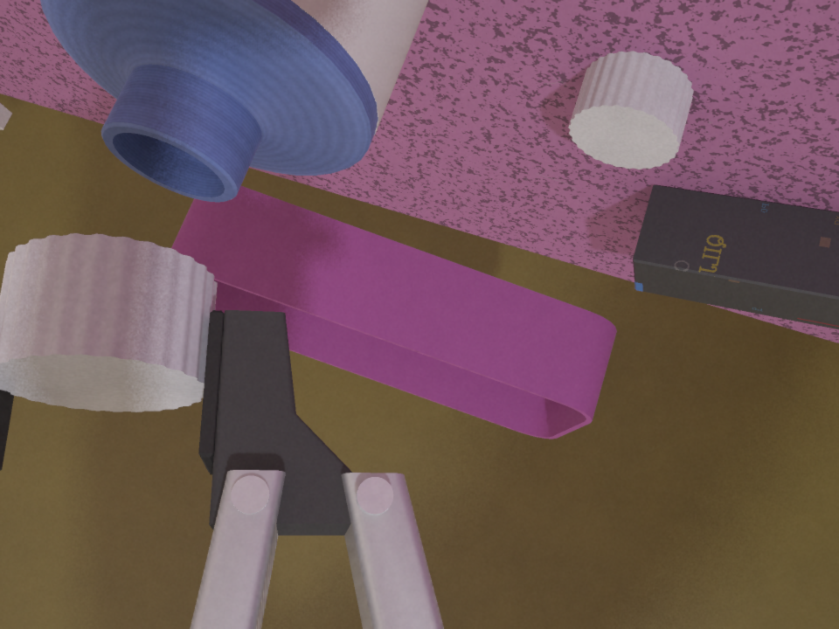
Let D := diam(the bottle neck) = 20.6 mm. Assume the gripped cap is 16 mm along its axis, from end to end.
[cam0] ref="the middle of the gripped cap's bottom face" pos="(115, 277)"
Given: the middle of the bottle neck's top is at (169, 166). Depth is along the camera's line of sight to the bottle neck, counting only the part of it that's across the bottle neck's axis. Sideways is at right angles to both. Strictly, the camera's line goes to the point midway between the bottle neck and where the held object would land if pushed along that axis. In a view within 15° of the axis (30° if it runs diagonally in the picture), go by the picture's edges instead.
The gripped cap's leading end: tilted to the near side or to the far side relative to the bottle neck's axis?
Far side
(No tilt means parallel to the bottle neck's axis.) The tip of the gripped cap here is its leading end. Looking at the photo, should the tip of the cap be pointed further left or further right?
It should be pointed further right.
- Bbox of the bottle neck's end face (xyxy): [103, 126, 233, 202]
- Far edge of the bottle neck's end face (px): (160, 185)
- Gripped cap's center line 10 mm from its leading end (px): (106, 346)
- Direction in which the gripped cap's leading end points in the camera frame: [-0.02, -0.93, 0.36]
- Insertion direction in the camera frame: [0.32, -0.90, 0.29]
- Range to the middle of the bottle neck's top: 12.7 cm
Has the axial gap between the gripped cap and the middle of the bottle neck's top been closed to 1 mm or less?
No
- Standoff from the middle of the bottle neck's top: 18.2 mm
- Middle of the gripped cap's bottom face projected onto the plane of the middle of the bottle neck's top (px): (169, 165)
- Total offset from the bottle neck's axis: 0.3 mm
